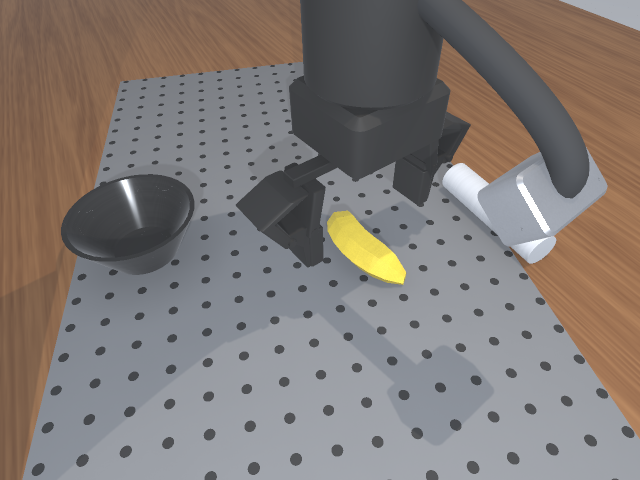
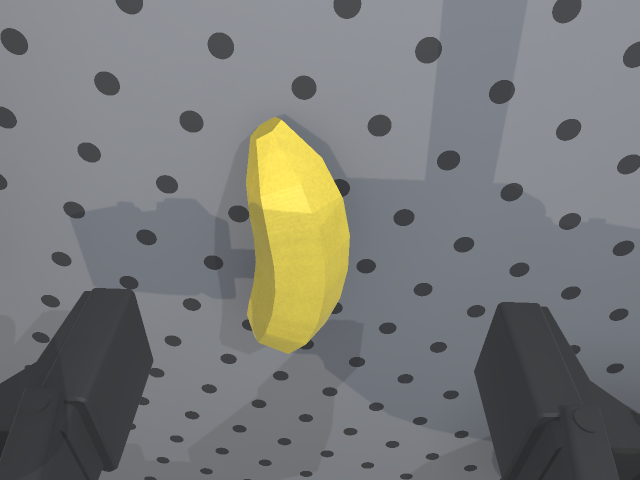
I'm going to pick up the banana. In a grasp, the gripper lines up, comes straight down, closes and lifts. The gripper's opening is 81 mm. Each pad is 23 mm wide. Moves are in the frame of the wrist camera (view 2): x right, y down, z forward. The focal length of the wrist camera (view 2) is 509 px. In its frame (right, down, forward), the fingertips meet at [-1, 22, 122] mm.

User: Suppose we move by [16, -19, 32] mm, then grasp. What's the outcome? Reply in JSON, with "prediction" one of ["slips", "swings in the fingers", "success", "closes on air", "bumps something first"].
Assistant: {"prediction": "success"}

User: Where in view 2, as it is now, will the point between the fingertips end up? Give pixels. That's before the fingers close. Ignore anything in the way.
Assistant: [370, 250]

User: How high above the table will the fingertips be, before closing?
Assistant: 7 mm

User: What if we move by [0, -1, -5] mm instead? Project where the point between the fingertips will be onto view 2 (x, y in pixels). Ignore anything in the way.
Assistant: [314, 335]
